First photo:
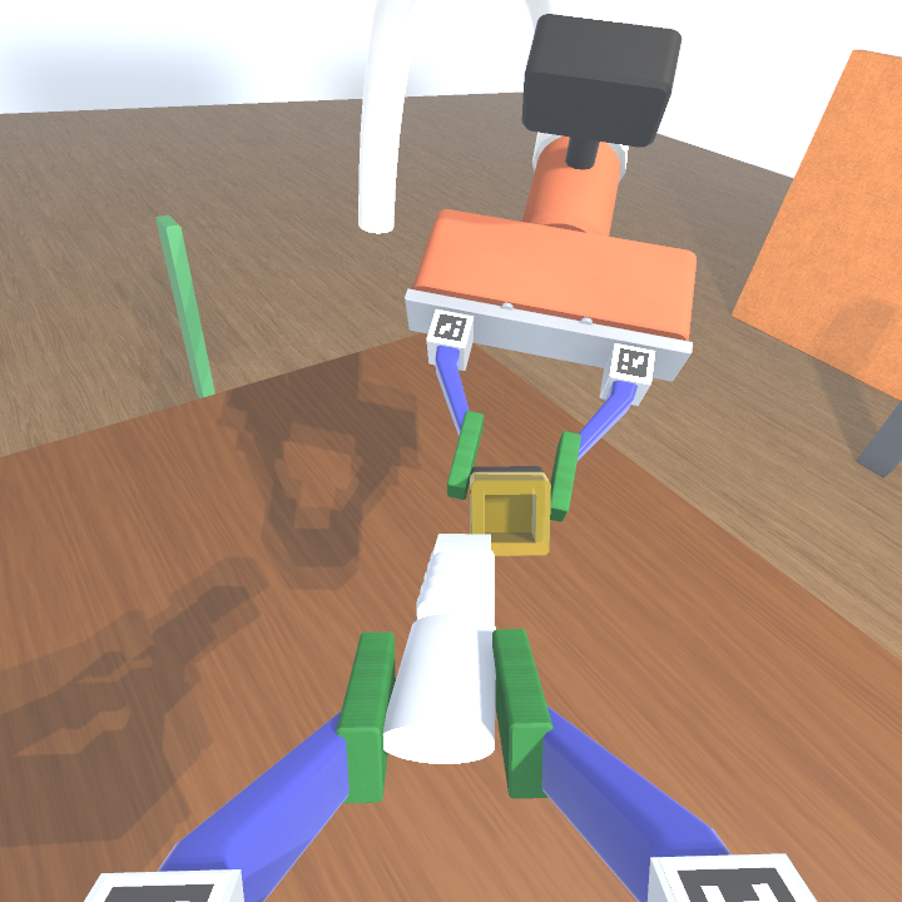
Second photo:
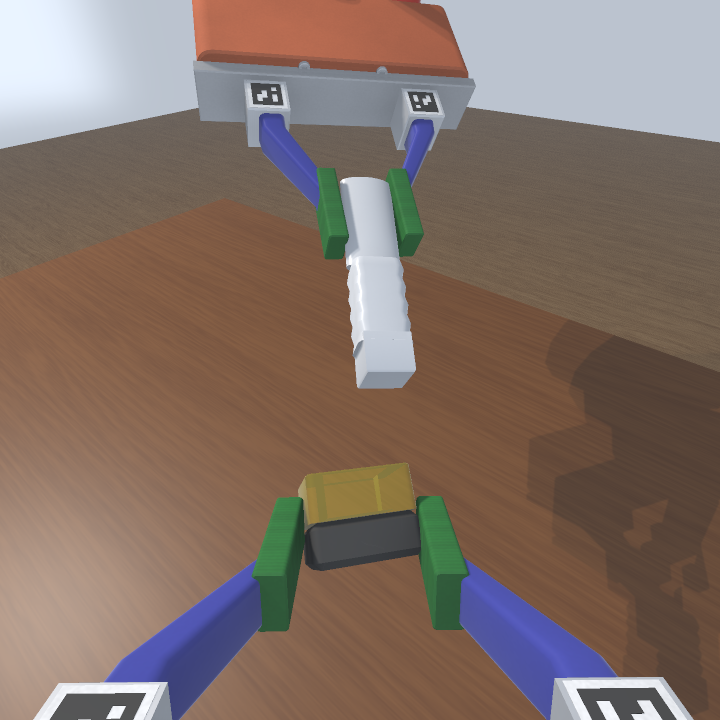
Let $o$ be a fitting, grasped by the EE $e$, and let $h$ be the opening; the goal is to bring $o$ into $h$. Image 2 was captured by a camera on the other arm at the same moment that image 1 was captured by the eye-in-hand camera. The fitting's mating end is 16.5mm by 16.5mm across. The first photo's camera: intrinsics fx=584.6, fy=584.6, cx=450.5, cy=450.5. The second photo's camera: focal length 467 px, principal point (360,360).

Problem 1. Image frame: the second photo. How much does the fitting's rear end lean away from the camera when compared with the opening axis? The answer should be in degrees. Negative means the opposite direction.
1

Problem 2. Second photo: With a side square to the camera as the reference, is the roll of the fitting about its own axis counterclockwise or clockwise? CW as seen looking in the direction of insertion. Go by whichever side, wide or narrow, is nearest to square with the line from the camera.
Counterclockwise

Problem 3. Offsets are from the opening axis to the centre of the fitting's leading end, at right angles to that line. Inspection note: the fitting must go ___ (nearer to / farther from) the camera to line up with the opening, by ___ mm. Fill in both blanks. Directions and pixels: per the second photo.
Nearer to, 6.6 mm

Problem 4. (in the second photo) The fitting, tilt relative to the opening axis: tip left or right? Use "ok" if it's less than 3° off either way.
Left

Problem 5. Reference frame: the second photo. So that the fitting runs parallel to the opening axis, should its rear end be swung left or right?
Left
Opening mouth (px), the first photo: (510,519)
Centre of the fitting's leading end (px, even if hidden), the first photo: (464,557)
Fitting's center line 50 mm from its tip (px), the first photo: (452,639)
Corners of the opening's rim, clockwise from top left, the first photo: (485,494), (536,494), (535,542), (485,543)
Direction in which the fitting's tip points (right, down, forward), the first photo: [0.08, -0.21, 0.97]
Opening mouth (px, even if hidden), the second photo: (349,476)
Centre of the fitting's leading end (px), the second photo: (385,380)
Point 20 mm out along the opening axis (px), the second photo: (341,412)
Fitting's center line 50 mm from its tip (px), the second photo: (372,256)
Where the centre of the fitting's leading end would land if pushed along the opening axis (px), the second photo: (401,471)
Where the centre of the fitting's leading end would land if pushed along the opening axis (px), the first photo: (464,525)
